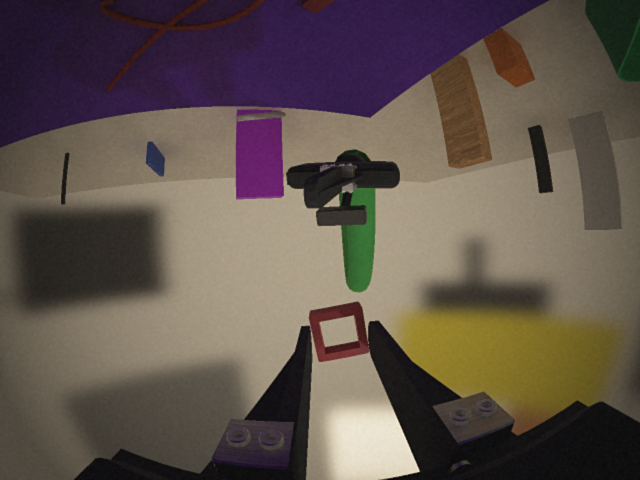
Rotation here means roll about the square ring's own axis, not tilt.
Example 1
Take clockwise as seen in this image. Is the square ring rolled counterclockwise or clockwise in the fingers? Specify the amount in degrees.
8° counterclockwise
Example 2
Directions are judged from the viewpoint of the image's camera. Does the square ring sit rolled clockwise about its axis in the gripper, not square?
no
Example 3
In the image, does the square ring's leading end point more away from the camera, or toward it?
away
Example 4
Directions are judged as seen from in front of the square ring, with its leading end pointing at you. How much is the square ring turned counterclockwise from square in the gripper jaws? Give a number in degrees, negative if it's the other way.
-8
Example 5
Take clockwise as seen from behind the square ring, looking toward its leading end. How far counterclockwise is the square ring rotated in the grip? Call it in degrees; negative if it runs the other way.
8
